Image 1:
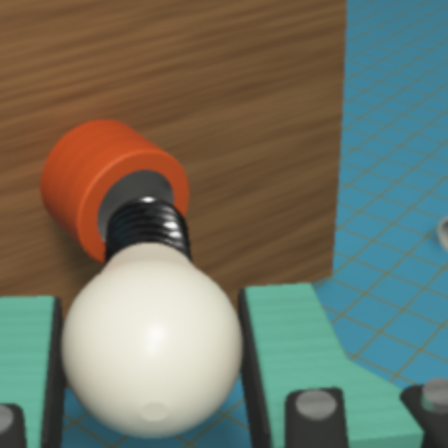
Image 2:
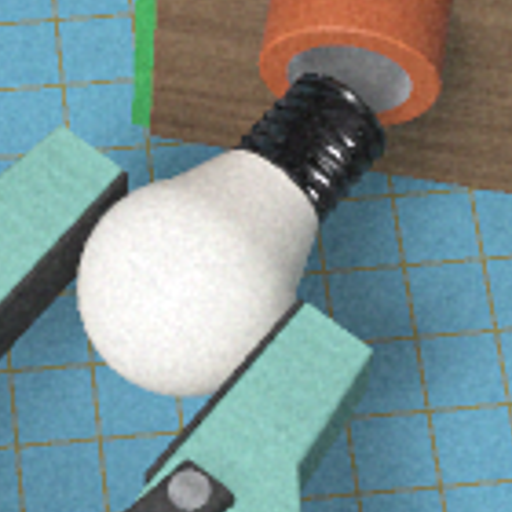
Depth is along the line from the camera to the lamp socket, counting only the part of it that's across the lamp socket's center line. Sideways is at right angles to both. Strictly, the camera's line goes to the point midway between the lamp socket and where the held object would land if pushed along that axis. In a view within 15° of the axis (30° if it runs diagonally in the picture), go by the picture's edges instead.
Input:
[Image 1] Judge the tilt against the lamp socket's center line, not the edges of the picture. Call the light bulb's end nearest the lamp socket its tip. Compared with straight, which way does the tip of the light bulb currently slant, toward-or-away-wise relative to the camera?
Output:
Away from the camera
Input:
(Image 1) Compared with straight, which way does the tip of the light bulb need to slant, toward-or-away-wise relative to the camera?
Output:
Toward the camera
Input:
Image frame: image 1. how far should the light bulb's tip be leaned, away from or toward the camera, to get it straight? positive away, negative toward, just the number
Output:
-18°
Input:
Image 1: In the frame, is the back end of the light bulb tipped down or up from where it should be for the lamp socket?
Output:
down
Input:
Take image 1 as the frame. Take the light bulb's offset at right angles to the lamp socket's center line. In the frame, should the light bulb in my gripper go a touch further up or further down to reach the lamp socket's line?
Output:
up
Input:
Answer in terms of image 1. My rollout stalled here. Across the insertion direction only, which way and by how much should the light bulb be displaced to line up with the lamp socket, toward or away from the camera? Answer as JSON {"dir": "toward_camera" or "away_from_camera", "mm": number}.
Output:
{"dir": "toward_camera", "mm": 1.8}
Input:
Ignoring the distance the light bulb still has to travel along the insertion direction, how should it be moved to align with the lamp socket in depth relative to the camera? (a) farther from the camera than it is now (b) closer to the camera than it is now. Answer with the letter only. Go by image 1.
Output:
b
